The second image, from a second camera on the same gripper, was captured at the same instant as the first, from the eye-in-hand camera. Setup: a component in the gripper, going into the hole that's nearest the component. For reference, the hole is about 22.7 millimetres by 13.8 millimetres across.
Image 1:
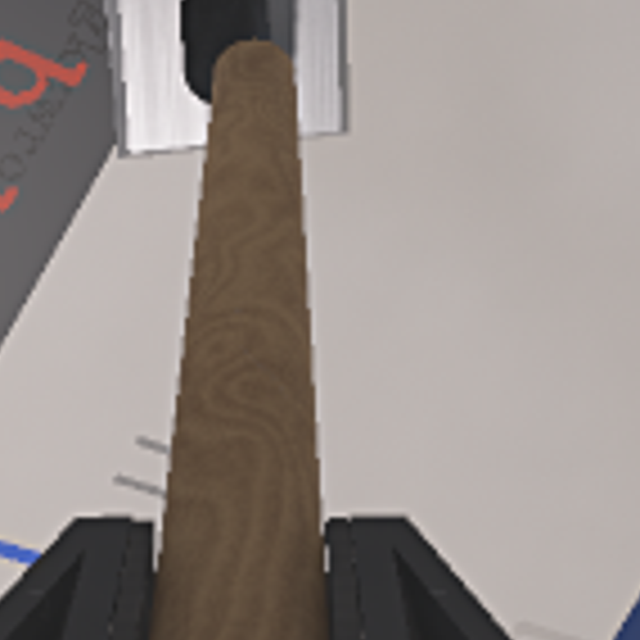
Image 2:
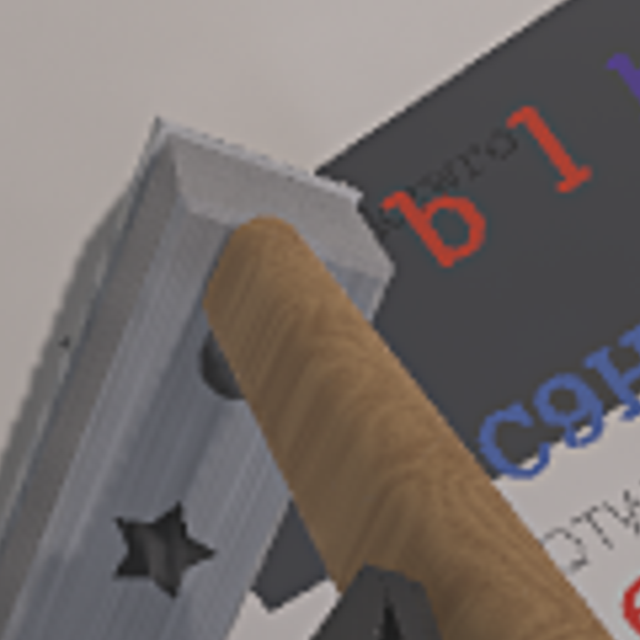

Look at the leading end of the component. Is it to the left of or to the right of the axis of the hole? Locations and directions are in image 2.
Right
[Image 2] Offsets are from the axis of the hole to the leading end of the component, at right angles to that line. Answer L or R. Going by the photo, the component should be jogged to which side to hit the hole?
L
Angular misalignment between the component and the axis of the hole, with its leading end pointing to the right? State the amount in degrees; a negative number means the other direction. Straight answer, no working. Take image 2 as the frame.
-7
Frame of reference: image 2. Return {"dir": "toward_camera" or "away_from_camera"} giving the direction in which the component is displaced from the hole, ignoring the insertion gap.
{"dir": "toward_camera"}
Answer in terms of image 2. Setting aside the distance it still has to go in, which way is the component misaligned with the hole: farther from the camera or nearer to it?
Nearer
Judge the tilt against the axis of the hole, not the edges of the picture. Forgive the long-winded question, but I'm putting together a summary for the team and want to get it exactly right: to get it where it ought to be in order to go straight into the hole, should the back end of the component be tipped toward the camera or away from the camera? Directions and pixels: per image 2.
Toward
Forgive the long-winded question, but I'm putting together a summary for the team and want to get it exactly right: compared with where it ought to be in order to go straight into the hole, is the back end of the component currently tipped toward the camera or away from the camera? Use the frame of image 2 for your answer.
Away
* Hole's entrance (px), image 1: [225, 38]
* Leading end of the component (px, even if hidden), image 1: [255, 103]
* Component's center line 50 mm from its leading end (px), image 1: [249, 324]
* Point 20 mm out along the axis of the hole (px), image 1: [239, 97]
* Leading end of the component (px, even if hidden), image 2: [252, 276]
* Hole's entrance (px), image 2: [250, 339]
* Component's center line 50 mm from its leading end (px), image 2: [350, 436]
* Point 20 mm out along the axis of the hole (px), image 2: [265, 394]
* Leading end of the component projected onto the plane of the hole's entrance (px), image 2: [251, 274]
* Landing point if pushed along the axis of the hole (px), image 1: [254, 100]
